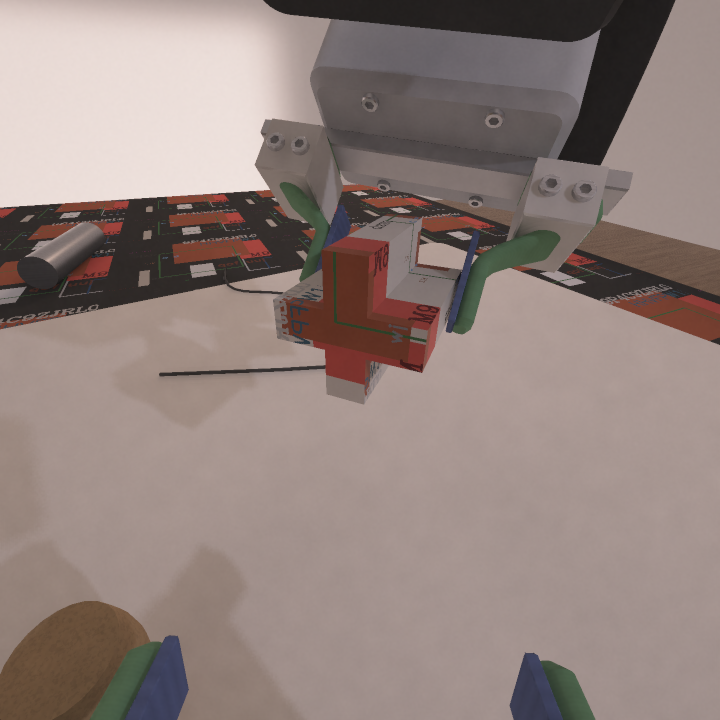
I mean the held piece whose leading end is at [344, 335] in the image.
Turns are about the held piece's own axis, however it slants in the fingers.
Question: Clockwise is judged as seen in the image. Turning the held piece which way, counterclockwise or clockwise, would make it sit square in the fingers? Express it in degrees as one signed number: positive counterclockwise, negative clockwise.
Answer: -5
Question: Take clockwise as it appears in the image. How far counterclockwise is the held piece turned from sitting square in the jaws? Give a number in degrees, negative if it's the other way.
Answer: 5
